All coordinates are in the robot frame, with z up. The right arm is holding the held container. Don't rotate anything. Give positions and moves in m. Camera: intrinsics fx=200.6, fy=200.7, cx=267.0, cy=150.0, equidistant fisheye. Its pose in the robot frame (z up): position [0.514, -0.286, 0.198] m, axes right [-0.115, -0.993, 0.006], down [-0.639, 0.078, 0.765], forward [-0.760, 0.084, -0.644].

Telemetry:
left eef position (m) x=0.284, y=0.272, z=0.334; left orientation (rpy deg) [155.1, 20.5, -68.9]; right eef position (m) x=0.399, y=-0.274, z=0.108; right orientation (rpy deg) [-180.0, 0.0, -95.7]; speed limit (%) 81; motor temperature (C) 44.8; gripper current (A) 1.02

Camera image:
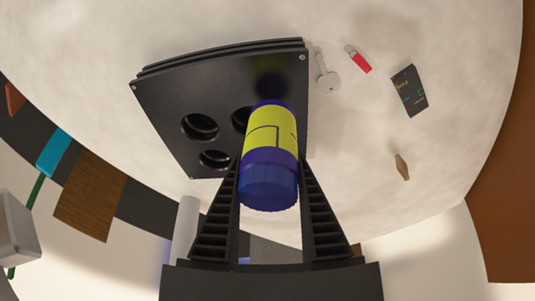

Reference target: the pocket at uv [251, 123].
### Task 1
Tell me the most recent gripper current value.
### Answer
1.02 A
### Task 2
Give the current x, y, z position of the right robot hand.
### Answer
x=0.399, y=-0.274, z=0.108
